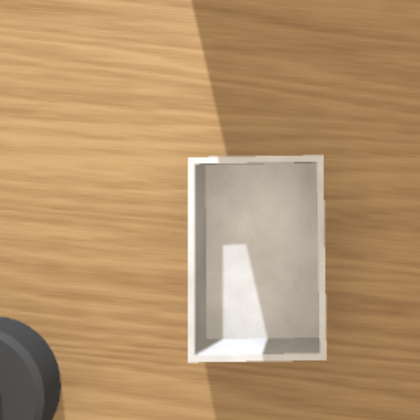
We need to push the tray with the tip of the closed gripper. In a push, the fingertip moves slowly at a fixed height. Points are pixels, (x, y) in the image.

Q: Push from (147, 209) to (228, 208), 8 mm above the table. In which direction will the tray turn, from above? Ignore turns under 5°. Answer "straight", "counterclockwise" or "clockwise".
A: clockwise
